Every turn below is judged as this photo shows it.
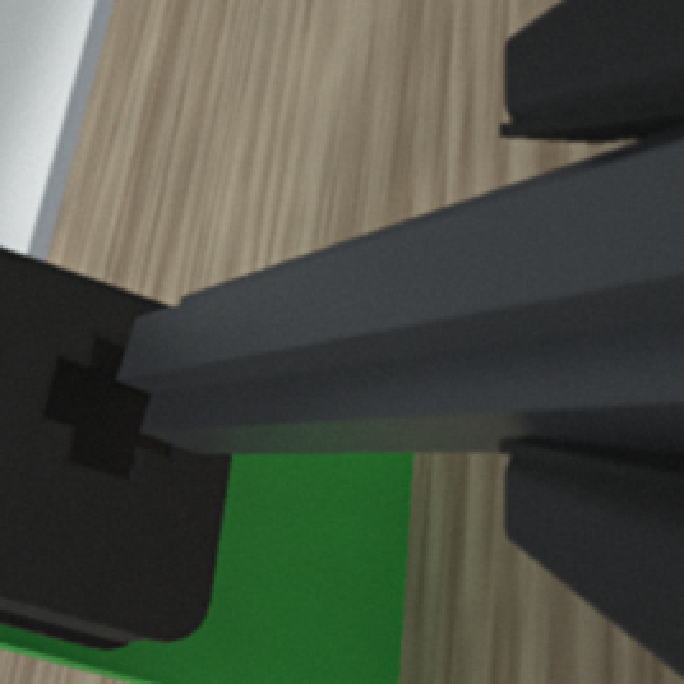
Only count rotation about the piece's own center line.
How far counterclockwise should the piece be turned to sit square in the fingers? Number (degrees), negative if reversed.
22.5
